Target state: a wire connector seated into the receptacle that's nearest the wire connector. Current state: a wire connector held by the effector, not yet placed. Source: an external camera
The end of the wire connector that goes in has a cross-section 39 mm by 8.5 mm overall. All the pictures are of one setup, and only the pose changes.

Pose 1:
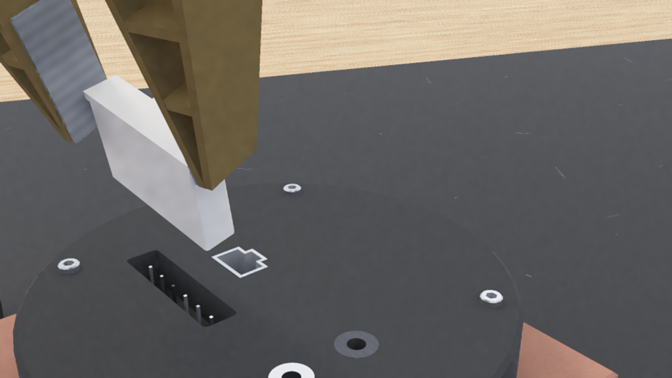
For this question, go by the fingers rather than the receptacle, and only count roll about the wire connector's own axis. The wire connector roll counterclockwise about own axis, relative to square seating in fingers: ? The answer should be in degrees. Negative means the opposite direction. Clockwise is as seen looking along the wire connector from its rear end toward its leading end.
-10
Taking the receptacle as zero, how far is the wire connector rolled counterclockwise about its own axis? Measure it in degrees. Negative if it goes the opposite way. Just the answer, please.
5
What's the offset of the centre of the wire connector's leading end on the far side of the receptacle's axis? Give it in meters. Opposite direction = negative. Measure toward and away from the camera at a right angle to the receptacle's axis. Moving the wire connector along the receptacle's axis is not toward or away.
0.0033
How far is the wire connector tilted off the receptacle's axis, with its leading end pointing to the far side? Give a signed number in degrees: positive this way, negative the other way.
16
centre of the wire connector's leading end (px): (171, 203)
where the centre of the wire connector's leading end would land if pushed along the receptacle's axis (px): (178, 278)
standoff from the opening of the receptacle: 0.0212 m

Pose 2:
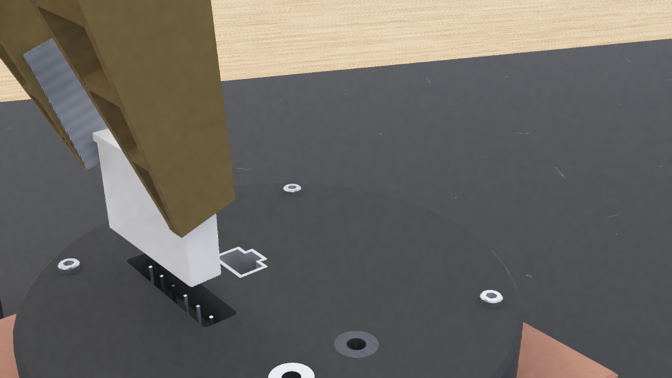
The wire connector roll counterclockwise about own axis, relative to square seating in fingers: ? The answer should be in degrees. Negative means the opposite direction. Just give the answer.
2
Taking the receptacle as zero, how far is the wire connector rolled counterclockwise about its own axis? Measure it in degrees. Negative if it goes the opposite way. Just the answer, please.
2
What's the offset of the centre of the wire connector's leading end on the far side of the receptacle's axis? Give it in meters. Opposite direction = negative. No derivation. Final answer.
0.0009
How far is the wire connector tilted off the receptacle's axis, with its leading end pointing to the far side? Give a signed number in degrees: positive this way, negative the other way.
0
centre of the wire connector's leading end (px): (162, 249)
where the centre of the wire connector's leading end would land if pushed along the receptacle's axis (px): (166, 285)
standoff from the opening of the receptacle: 0.0102 m
